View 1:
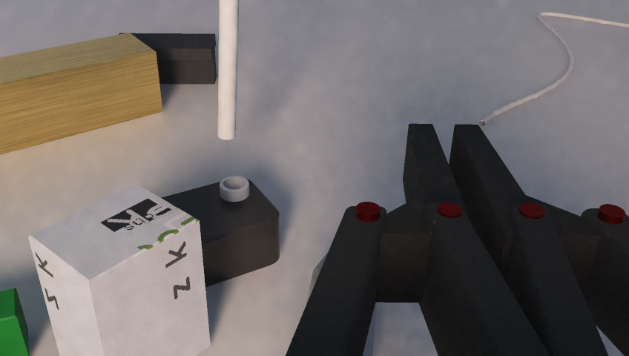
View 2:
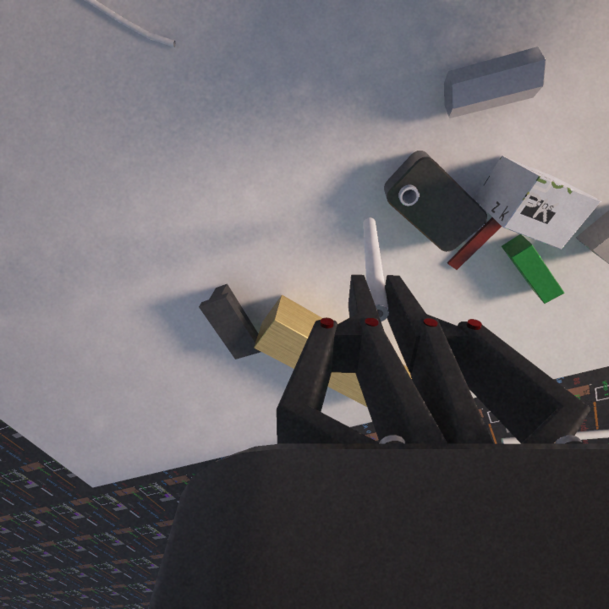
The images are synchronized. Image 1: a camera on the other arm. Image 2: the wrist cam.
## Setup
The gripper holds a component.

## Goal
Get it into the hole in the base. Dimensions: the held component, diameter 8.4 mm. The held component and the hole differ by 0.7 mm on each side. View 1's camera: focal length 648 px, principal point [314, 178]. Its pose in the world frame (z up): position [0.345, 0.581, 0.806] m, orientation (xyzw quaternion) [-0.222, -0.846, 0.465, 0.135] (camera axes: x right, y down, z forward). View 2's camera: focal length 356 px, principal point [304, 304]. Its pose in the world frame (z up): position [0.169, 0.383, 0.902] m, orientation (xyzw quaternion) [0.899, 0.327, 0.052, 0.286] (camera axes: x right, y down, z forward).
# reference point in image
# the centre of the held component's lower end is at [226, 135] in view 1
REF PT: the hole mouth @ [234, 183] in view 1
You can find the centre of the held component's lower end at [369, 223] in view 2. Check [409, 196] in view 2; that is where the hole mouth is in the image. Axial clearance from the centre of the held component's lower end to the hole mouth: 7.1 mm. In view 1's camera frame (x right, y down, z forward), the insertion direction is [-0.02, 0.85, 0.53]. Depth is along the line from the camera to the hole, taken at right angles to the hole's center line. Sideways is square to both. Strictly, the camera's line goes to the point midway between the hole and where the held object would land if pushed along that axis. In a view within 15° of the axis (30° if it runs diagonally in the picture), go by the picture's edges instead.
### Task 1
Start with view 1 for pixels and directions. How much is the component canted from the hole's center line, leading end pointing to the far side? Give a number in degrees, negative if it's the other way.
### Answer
0

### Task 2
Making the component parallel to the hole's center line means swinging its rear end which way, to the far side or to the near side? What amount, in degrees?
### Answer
0 degrees

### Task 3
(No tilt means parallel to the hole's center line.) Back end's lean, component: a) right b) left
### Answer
a

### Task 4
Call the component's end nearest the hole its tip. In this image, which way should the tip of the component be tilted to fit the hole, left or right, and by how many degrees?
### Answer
Right, 4 degrees

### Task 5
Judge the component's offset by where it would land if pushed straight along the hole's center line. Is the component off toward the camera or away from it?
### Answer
away

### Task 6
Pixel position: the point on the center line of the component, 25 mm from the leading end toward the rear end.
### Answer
[227, 87]

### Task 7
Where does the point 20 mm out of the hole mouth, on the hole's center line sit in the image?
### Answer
[232, 143]

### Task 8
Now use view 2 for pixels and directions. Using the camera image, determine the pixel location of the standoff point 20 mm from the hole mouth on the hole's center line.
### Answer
[414, 205]

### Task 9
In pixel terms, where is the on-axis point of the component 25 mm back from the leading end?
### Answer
[370, 235]

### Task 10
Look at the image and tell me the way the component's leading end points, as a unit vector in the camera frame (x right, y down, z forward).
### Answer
[0.13, -0.50, 0.86]

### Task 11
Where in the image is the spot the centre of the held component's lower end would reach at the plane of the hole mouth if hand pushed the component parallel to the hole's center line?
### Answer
[368, 219]

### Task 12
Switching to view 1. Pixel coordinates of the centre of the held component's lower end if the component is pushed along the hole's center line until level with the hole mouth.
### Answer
[227, 148]

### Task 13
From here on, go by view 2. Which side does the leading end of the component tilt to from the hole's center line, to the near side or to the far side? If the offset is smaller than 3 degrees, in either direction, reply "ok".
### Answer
far side
